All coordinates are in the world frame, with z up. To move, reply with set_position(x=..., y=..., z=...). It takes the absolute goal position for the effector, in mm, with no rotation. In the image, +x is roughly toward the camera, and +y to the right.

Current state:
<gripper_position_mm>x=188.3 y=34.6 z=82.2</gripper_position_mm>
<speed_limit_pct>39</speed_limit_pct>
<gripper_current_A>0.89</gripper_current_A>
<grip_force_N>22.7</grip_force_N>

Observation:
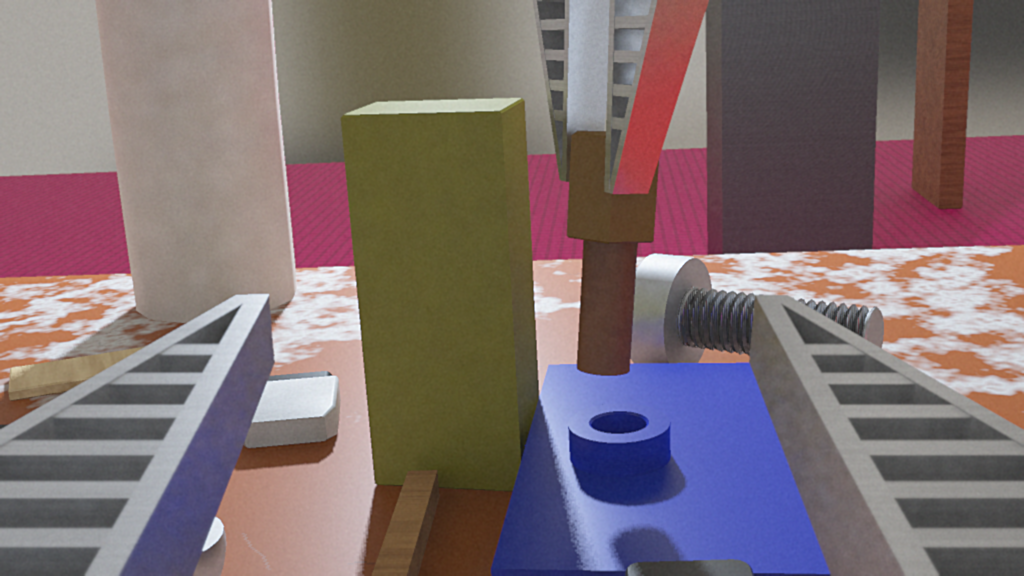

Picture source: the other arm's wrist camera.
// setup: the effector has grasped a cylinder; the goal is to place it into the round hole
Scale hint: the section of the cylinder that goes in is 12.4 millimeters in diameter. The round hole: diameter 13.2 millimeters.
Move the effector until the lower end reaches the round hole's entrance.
set_position(x=184.9, y=37.7, z=67.6)
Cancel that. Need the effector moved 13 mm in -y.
set_position(x=188.3, y=21.6, z=82.2)
